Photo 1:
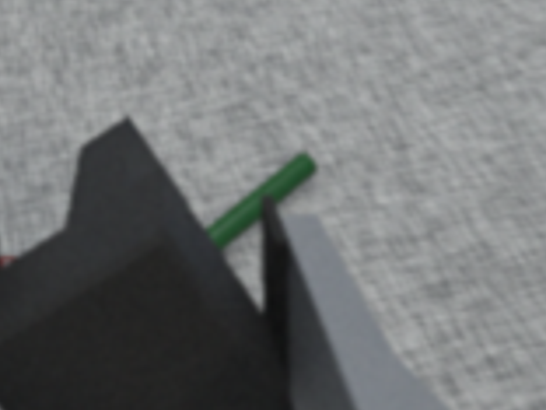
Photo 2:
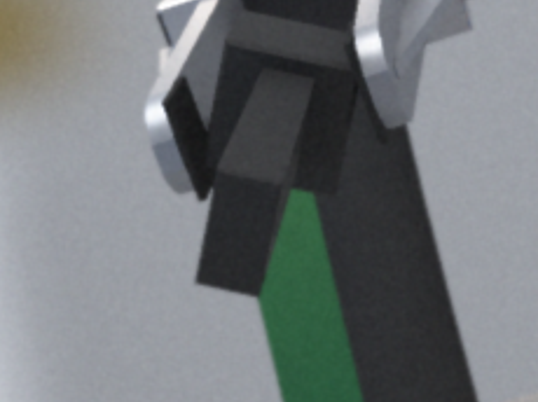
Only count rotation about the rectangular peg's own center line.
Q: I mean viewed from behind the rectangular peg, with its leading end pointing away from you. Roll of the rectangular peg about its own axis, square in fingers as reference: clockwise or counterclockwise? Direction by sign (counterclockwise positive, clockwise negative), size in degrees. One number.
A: 31
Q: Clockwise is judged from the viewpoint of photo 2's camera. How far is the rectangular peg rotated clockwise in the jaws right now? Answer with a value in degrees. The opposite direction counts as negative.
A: 31
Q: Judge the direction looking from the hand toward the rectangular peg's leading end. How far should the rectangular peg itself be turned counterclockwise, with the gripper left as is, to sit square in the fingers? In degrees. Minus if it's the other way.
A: -31
